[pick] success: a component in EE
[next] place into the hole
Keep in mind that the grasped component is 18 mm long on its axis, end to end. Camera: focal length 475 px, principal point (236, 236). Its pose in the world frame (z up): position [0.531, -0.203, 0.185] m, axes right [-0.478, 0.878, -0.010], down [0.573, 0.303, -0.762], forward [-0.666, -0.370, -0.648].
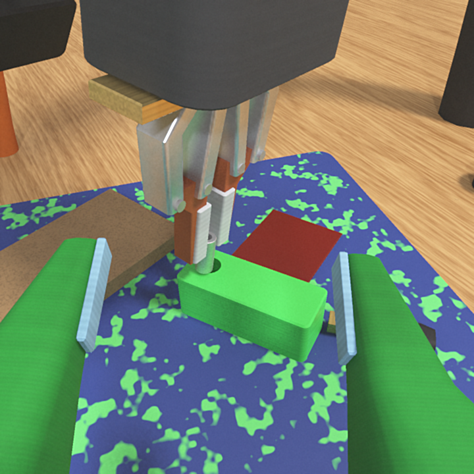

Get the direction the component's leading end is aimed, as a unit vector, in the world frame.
[0.07, -0.11, -0.99]
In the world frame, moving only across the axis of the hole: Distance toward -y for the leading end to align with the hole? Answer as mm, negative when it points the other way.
-0.7
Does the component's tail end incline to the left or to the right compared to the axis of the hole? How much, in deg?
right, 8°
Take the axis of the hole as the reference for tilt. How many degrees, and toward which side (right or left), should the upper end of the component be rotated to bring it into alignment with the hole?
8° to the left
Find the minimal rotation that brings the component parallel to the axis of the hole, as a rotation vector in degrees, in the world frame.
[6, 4, 0]
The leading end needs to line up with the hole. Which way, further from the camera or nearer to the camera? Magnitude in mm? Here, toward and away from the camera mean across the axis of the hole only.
further, 2.9 mm
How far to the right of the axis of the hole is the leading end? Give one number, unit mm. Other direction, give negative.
-2.8
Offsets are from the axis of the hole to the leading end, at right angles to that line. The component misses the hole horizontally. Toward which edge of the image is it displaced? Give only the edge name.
left
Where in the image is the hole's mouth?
(209, 265)
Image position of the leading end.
(203, 267)
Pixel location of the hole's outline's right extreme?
(221, 264)
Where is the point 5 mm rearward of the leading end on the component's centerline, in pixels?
(204, 259)
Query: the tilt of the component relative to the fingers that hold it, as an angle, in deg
0°
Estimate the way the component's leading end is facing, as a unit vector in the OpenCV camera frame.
[-0.12, 0.76, 0.64]
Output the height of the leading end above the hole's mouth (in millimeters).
1.6 mm
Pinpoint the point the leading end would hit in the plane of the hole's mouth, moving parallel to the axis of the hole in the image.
(204, 270)
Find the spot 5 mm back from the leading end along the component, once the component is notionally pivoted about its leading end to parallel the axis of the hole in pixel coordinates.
(203, 259)
